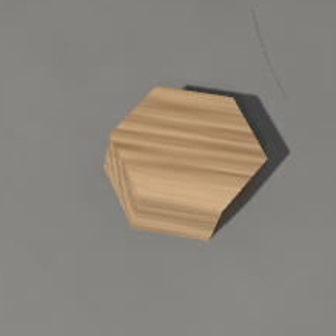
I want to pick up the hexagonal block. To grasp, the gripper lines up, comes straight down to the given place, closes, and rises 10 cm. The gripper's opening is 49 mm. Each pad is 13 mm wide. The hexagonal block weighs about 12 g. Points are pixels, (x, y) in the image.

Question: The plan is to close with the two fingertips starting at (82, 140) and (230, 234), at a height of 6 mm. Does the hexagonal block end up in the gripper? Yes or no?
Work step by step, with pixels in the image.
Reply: Way in: clear.
The fingers overlap it by 10 mm from their tips.
Width at the pads: 37 mm
Once gripped, the pads press on it head-on.
Weight: about 12 g
Center of mass: (182, 163), 10 mm horizontally from the middle of where it's gripped
The pads can hold that.
Answer: Yes
